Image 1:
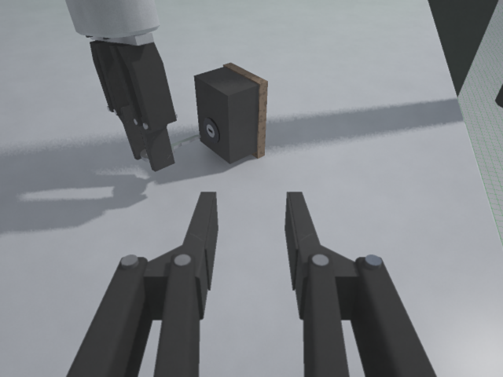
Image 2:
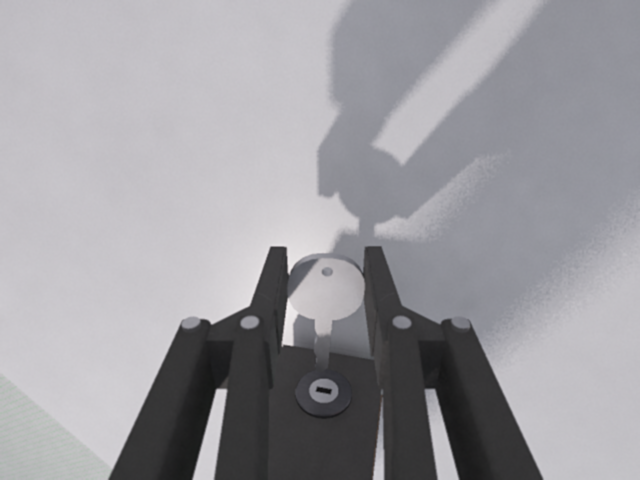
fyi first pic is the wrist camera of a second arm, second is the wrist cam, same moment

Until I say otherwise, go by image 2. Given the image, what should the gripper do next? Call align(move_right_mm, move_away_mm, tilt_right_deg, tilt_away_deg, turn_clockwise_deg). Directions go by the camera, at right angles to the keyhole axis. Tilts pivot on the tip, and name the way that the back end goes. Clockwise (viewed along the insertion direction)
align(1.9, 0.0, -2, 0, 12)
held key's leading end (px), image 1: (200, 136)
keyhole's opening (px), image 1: (210, 130)
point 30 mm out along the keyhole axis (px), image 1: (182, 142)
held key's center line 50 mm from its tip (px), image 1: (148, 156)
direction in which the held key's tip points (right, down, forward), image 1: [0.79, -0.40, 0.46]
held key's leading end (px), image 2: (319, 369)
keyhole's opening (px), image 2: (323, 390)
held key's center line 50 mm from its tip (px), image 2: (327, 268)
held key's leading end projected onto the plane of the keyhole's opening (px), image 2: (319, 390)
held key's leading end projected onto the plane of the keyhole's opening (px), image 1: (211, 131)
